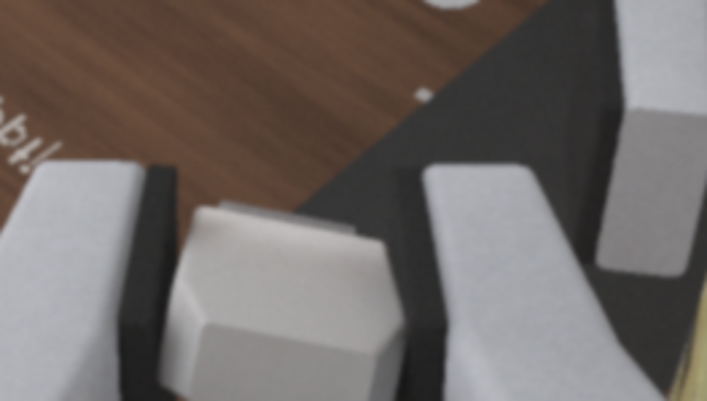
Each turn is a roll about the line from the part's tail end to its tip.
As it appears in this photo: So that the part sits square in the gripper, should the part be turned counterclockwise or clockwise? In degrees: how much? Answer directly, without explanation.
10.8 degrees counterclockwise
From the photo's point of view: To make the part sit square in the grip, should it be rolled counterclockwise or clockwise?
Counterclockwise
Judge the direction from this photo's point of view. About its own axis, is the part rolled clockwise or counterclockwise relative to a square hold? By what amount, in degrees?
10.8 degrees clockwise
